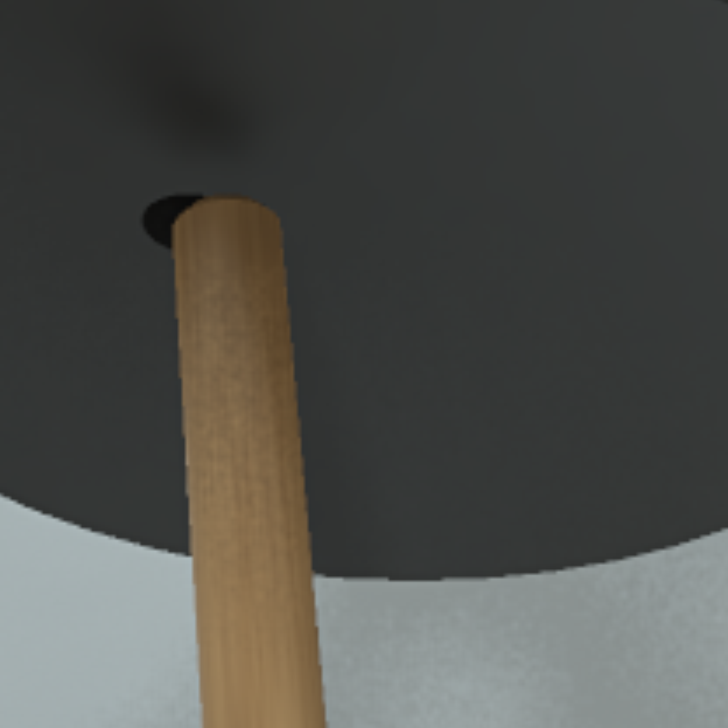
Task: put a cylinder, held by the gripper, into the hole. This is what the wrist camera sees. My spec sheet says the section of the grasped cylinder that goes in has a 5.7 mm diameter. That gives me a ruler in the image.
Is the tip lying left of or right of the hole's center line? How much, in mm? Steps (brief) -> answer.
Tip at (225, 213), hole at (194, 224)
Gap along the axis ≈ 3.3 mm
Pushed straight in, it lands at (228, 160)
Its miss has a component of 29.1 px right
Scale that way ≈ 18.24 px/mm
Offset = 29.1 / 18.24 = 1.6 mm
=> 1.6 mm right

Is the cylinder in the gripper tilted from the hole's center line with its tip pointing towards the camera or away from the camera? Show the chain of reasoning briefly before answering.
If it were straight, the cylinder would be seen about 57° from end-on
It's seen about 60° from end-on
Its tail end leans 60 - 57 = 3° away from the camera, so its tip points towards the camera
=> Towards

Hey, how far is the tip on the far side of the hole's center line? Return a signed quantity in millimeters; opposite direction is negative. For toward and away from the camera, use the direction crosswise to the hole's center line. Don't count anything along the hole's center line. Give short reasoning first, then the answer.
Tip at (225, 213), hole at (194, 224)
Gap along the axis ≈ 3.3 mm
Pushed straight in, it lands at (228, 160)
Its miss has a component of 67.1 px towards the camera
Scale that way ≈ 10.39 px/mm
Offset = 67.1 / 10.39 = 6.5 mm
=> -6.5
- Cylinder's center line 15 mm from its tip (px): (245, 485)
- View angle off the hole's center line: 57 degrees
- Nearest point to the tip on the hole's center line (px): (190, 276)
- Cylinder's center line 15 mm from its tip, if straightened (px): (207, 476)
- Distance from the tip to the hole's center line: 6.6 mm
